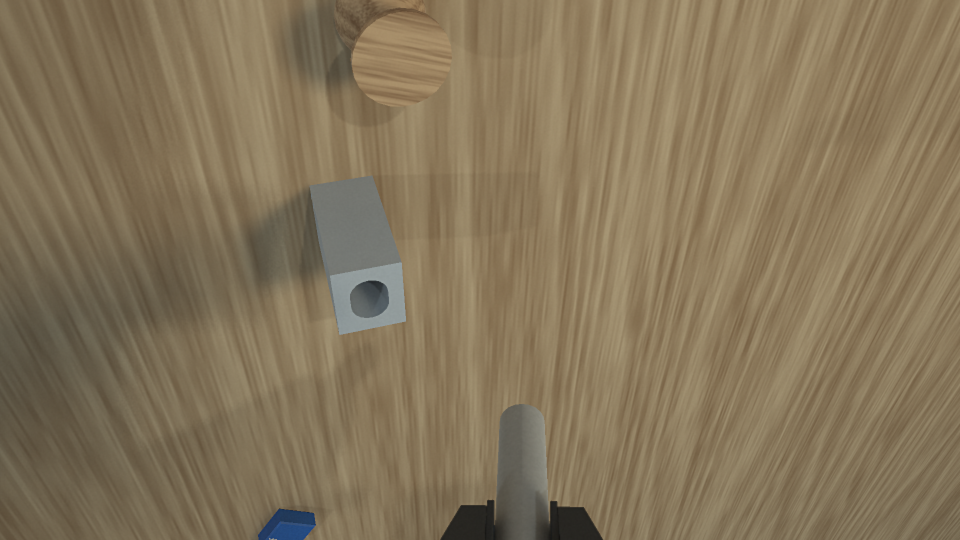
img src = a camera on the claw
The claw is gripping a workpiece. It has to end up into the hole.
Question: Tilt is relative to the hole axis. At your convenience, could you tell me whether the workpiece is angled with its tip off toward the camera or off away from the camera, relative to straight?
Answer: Away
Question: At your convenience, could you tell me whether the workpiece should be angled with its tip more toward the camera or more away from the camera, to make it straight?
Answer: Toward
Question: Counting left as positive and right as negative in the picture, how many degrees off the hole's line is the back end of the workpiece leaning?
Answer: 15°
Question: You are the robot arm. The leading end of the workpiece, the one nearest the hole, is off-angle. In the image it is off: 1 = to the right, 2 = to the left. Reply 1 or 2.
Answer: 1
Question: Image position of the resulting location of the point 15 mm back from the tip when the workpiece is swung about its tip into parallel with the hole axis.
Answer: (551,502)
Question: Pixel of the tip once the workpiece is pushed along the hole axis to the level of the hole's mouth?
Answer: (436,223)
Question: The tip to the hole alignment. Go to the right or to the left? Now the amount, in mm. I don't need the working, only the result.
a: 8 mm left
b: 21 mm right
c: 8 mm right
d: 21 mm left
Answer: d
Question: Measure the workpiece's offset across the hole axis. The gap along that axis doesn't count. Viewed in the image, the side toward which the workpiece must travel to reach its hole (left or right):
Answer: Left
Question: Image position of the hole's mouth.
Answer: (369,299)
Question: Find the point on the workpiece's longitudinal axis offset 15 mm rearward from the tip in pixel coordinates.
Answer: (522,486)
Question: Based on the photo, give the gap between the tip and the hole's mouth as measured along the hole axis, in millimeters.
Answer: 62
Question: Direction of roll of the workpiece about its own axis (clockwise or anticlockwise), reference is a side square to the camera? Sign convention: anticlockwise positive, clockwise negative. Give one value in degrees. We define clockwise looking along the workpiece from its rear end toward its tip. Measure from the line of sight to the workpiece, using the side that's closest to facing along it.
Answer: 0
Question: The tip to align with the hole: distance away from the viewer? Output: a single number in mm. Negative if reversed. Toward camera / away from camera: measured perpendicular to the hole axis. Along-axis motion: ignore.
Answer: +17
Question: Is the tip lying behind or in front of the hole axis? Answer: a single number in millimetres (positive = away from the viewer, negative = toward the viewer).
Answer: -17
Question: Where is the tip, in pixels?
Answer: (522,429)
